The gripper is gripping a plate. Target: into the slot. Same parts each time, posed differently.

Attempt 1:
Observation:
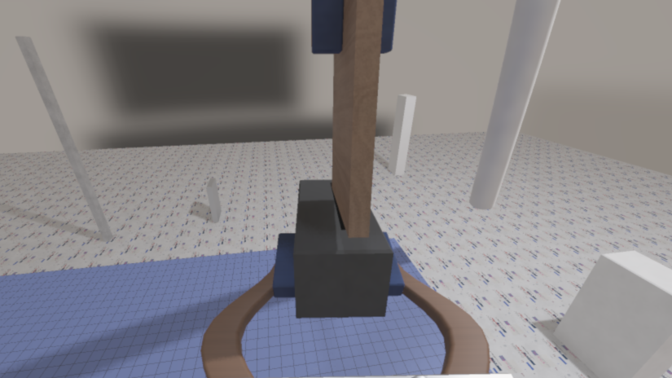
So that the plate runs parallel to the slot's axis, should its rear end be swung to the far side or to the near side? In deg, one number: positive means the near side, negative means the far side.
5
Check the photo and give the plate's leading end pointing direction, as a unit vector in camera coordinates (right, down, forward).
[0.01, 0.94, 0.33]
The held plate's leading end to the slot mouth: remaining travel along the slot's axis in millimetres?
8.8 mm

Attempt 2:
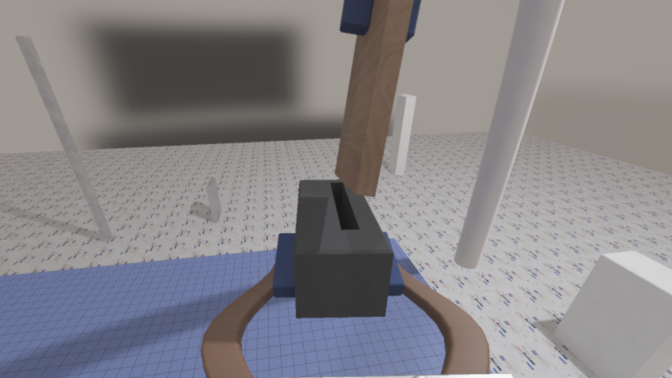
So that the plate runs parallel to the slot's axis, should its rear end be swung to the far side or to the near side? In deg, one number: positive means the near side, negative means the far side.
12
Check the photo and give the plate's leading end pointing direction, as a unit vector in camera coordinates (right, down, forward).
[-0.14, 0.97, 0.22]
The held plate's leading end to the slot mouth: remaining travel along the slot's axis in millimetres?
17.3 mm

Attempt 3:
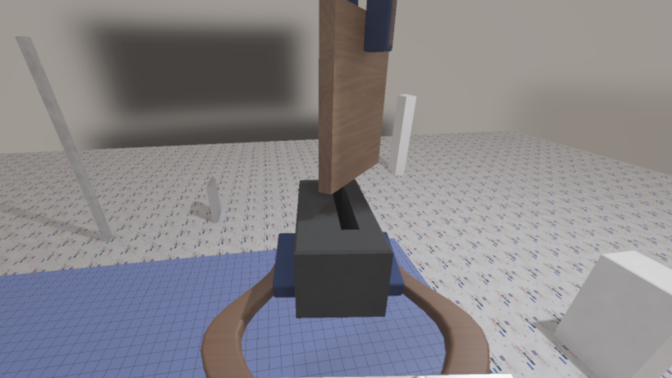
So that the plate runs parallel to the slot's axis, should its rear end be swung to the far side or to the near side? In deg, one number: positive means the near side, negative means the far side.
-1
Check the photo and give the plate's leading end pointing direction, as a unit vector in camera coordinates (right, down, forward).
[0.01, 0.91, 0.42]
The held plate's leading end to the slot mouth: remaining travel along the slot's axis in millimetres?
11.3 mm

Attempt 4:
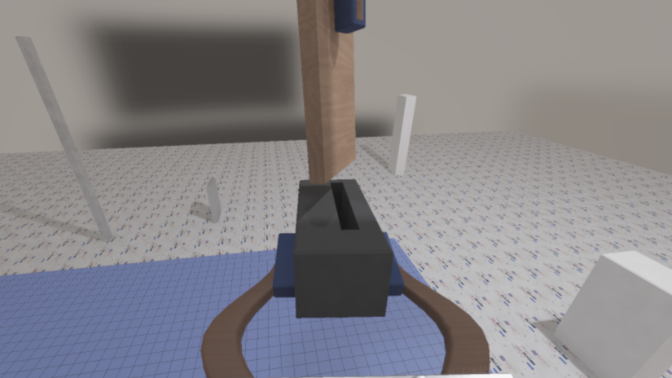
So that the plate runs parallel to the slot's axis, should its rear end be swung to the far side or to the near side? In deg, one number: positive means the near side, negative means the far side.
5
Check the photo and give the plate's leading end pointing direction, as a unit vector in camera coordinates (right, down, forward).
[0.07, 0.95, 0.31]
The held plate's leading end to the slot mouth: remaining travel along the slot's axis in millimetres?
17.4 mm
